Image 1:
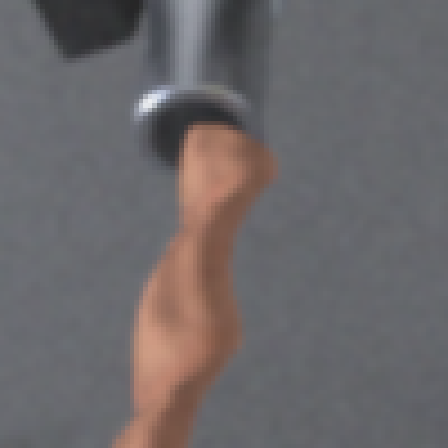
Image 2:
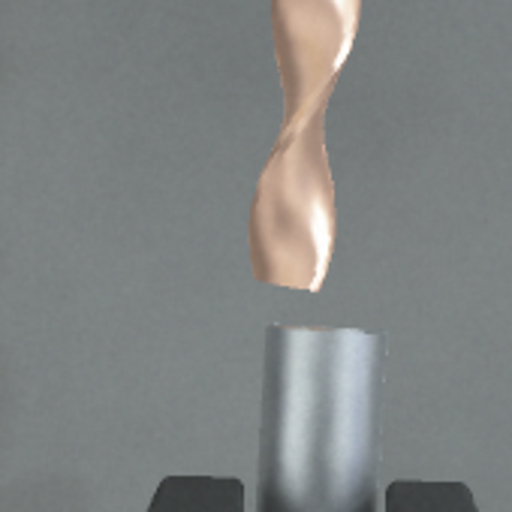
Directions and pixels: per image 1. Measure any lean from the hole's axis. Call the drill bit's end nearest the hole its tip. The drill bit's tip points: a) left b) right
b
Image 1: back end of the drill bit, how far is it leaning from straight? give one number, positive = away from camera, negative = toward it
-4.4°
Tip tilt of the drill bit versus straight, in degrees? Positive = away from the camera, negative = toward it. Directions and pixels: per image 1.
+4.4°
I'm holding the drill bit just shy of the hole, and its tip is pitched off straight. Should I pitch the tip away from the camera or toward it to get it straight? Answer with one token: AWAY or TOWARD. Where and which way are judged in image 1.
TOWARD
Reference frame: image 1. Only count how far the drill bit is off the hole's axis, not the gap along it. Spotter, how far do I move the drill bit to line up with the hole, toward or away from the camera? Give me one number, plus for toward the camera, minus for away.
-3 mm
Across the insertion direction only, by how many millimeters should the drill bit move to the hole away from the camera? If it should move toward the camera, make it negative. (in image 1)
+3 mm
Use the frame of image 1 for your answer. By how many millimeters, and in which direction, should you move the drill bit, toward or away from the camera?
3 mm away from the camera
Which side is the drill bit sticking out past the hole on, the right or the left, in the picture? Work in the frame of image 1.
right
